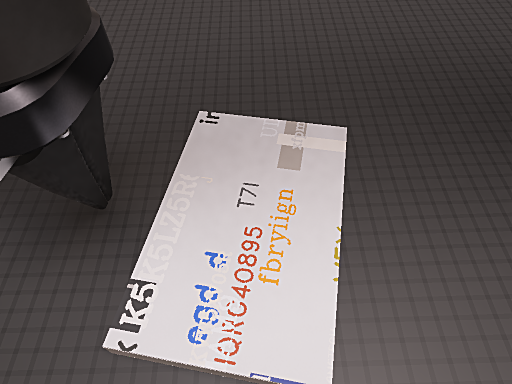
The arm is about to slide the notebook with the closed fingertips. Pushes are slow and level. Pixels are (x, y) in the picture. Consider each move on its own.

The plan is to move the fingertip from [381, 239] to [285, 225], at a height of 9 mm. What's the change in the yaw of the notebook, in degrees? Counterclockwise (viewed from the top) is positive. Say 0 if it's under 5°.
0

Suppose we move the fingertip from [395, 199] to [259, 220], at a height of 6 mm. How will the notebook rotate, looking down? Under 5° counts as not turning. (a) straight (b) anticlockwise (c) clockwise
a

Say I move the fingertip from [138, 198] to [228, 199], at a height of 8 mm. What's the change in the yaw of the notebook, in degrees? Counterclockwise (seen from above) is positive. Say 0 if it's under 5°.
-7

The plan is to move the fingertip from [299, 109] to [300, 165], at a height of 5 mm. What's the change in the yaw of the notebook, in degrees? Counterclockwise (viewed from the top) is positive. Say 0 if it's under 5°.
-9

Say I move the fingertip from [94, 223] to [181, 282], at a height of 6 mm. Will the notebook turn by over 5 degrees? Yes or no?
Yes

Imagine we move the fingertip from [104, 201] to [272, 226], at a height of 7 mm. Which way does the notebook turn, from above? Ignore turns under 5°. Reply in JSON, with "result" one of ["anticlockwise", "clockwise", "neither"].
{"result": "neither"}

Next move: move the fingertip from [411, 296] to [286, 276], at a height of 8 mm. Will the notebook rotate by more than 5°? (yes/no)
yes
